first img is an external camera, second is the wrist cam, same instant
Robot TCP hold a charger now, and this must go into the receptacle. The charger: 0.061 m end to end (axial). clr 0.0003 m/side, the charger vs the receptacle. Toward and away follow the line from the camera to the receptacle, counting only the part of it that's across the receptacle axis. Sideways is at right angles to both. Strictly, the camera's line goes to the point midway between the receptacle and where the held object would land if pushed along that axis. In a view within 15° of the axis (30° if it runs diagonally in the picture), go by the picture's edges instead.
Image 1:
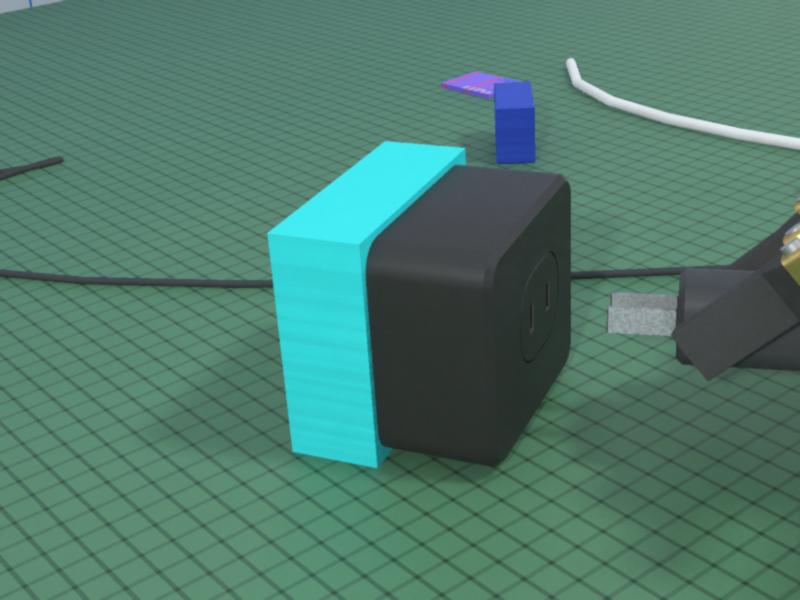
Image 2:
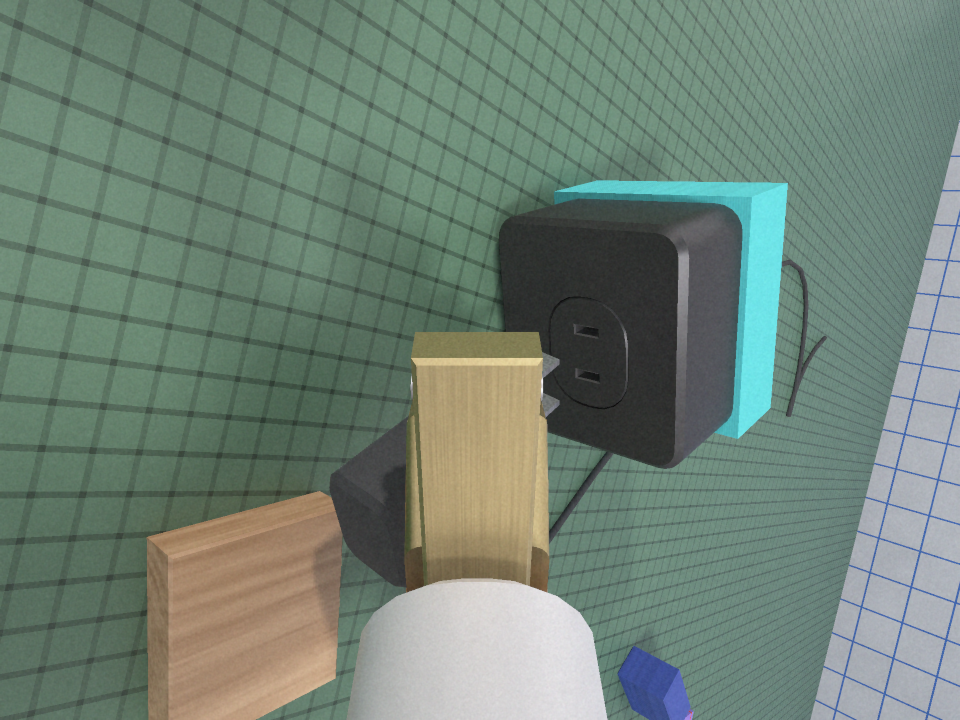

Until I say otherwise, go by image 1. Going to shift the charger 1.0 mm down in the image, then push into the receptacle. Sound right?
Not yet. Swing the charger's rear end 5° down in the image and 10° toward the camera, pivoting on its tip. Turn it 11° counterclockwise, as seen from its rear end. Then make that move, and guide it straight in.
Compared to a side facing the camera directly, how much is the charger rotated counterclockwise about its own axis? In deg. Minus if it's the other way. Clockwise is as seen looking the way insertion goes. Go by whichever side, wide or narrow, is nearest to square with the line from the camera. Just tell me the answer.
16
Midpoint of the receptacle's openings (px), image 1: (540, 306)
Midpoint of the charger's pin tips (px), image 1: (608, 312)
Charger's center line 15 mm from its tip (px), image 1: (670, 315)
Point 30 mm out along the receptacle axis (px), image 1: (658, 322)
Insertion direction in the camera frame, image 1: [-0.91, -0.13, 0.38]
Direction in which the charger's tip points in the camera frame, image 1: [-0.97, -0.05, 0.22]
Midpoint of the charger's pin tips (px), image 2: (549, 377)
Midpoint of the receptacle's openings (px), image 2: (586, 353)
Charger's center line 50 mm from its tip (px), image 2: (405, 501)
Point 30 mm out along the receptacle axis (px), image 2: (514, 393)
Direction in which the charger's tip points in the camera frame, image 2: [0.65, -0.49, 0.58]
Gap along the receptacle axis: 17.7 mm
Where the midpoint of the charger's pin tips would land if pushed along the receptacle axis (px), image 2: (590, 354)
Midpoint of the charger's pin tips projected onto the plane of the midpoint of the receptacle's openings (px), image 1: (540, 302)
